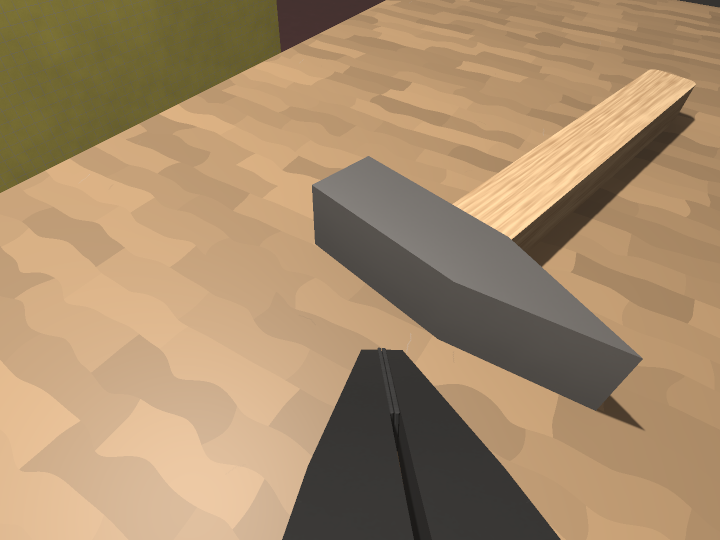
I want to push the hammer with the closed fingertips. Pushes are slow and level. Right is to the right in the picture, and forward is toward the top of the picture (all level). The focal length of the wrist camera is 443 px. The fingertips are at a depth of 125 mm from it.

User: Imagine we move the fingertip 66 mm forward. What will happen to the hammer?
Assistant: It slides, and turns clockwise by about 15° (seen from above).
